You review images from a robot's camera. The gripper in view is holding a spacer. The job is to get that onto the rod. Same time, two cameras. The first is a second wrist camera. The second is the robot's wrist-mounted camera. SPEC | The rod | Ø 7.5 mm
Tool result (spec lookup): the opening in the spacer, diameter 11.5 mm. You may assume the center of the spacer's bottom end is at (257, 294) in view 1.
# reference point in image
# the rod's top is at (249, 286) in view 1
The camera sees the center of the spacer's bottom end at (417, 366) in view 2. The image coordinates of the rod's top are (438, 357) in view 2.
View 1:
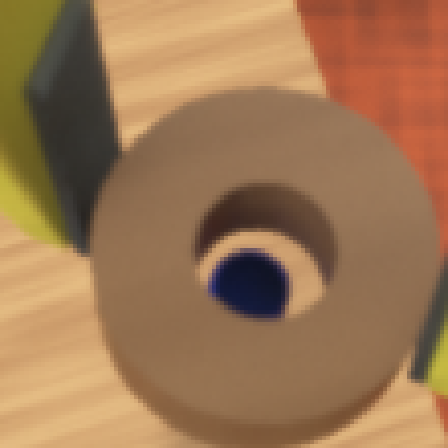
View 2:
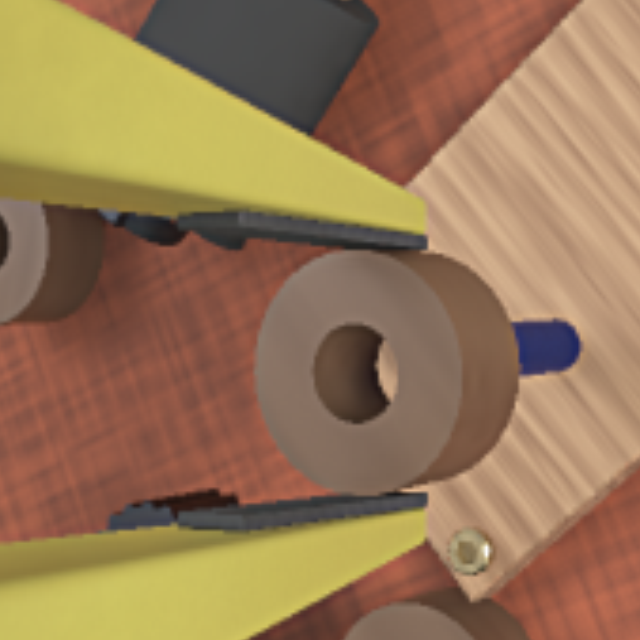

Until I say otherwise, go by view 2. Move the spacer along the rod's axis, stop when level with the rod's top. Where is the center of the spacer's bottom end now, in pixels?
(430, 365)

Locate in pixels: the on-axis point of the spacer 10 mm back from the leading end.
(373, 371)

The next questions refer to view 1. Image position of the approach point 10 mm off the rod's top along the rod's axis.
(255, 256)

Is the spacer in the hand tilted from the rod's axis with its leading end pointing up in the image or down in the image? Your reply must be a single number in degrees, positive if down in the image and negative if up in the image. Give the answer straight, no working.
0

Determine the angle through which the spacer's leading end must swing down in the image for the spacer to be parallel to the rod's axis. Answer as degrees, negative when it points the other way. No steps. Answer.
0

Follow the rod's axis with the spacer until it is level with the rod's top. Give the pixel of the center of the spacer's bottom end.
(256, 302)

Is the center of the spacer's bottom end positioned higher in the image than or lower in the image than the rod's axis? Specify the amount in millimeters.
lower, 1 mm

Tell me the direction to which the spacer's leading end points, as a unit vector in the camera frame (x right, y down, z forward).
[-0.06, 0.12, 0.99]

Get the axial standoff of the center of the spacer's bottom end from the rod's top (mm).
3 mm

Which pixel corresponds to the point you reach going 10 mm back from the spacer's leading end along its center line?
(263, 263)

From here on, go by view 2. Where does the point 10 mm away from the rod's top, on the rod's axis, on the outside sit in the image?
(395, 361)

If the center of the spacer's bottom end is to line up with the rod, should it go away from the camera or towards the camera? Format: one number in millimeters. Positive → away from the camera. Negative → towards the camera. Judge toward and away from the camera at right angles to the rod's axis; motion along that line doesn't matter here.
-1

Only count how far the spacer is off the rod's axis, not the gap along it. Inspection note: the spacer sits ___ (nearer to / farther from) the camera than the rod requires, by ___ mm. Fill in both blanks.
Farther from, 1 mm

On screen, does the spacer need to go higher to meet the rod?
Yes
